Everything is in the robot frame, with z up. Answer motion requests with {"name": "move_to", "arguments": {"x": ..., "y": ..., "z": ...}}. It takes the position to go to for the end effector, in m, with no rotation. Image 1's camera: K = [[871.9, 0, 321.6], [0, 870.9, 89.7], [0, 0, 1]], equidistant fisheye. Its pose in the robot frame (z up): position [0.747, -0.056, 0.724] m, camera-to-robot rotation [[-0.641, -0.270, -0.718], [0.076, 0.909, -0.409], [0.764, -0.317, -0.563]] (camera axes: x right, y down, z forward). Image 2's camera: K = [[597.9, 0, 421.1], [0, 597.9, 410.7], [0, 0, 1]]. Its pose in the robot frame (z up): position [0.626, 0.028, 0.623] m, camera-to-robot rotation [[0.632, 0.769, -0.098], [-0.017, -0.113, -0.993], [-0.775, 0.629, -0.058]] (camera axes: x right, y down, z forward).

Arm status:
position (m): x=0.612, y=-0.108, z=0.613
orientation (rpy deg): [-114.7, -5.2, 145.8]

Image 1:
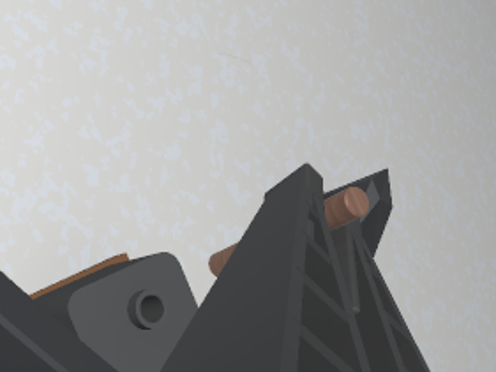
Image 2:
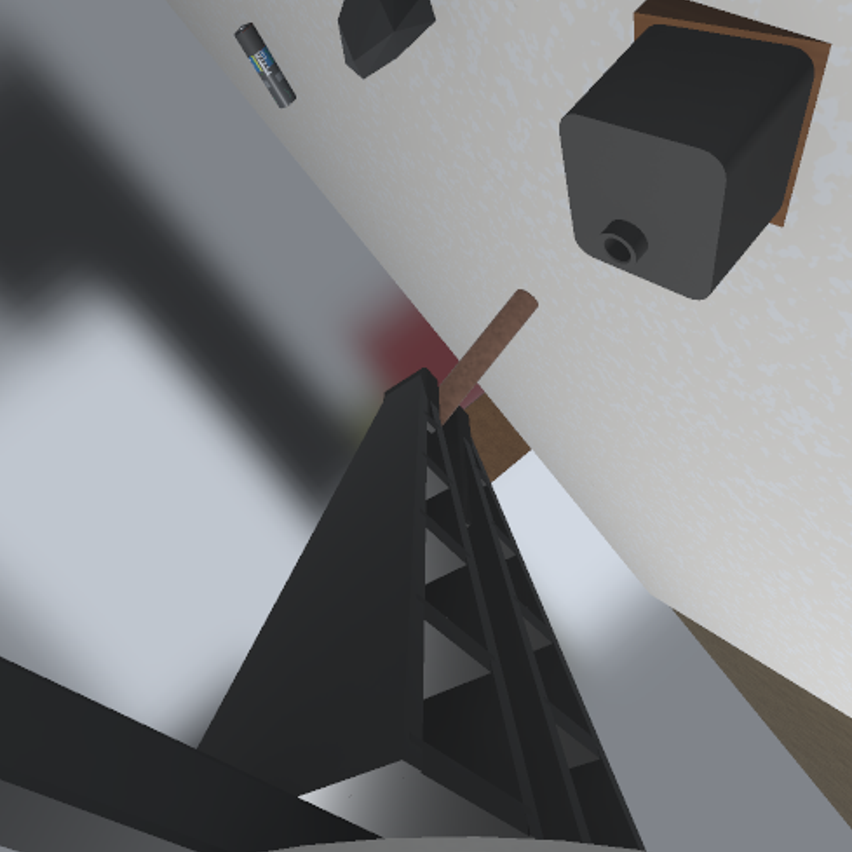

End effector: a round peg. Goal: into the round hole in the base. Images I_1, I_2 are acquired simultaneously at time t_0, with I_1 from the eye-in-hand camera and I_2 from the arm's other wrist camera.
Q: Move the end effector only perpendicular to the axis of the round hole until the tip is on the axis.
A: {"name": "move_to", "arguments": {"x": 0.620, "y": -0.099, "z": 0.611}}
